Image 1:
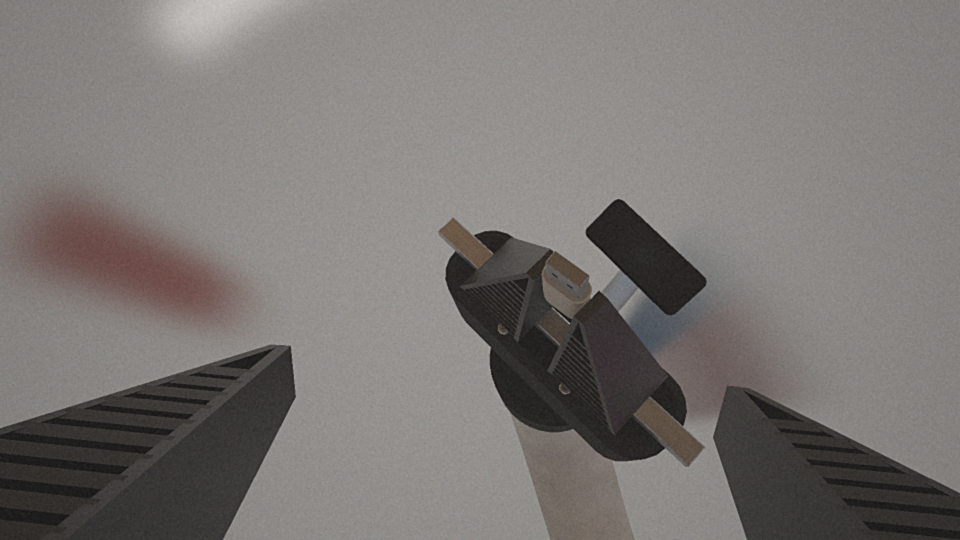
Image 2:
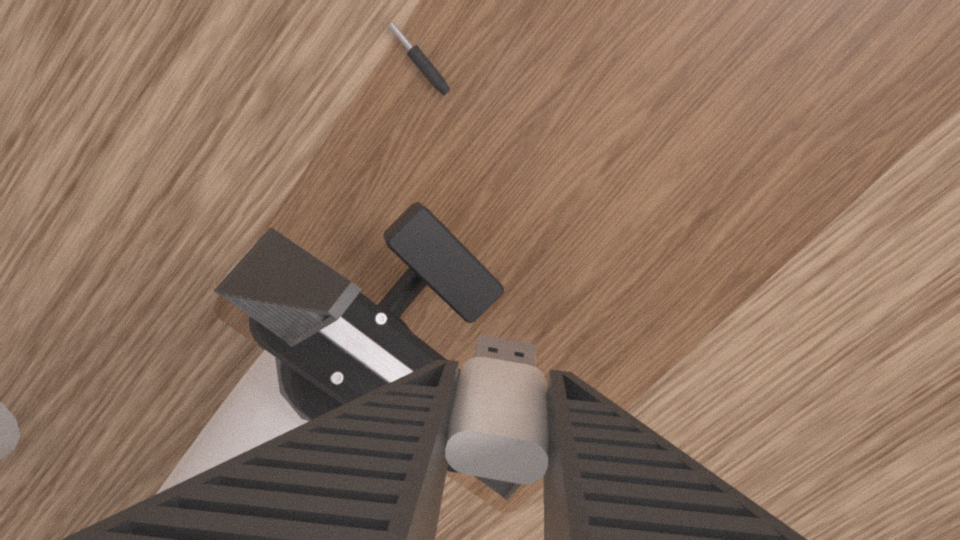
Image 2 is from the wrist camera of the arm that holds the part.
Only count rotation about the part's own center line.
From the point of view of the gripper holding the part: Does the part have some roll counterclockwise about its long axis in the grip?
no
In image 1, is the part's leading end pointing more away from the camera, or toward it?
toward
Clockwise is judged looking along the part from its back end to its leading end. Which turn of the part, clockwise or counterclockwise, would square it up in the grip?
counterclockwise
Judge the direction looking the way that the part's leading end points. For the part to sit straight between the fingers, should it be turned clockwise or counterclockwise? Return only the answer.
counterclockwise
